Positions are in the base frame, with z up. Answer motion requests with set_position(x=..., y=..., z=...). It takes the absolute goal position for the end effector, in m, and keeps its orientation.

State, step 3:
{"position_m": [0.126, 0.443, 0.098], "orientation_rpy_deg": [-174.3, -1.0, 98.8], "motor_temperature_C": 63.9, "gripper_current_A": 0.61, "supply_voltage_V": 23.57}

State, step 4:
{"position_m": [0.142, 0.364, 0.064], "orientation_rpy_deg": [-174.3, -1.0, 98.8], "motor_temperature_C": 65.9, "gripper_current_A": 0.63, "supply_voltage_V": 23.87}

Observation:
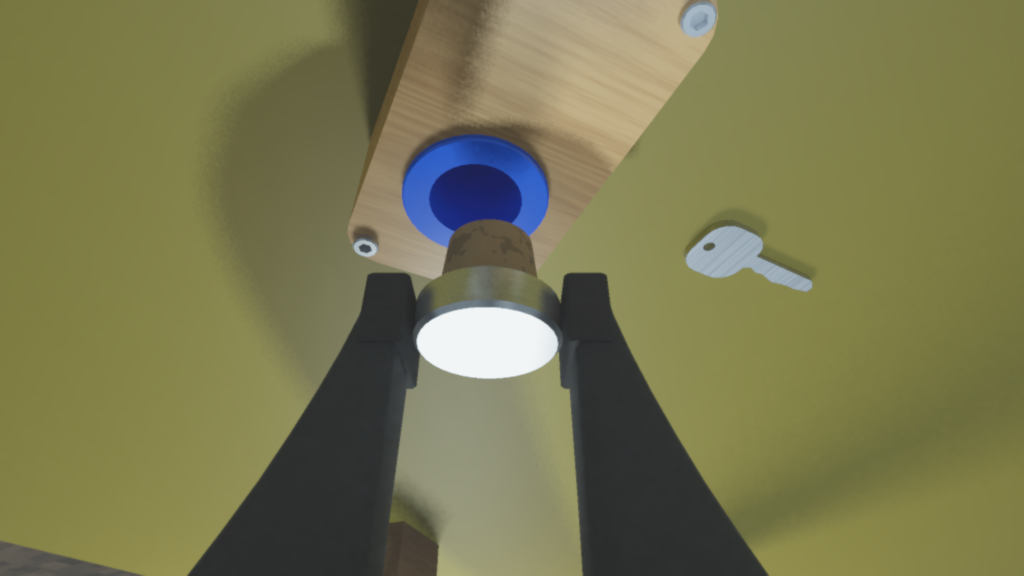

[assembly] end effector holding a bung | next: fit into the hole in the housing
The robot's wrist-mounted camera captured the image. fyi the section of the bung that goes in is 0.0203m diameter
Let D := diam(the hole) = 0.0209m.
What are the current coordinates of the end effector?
[0.142, 0.364, 0.064]
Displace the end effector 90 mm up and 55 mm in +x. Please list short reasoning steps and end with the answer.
Now at [0.142, 0.364, 0.064]
Move by [0.055, 0.000, 0.090]
x: 0.142 + 0.055 = 0.197
y: 0.364 + 0.000 = 0.364
z: 0.064 + 0.090 = 0.154
Final answer: set_position(x=0.197, y=0.364, z=0.154)
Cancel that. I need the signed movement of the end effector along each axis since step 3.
[0.016, -0.079, -0.034]
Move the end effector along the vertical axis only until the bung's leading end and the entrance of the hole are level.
set_position(x=0.142, y=0.364, z=0.052)
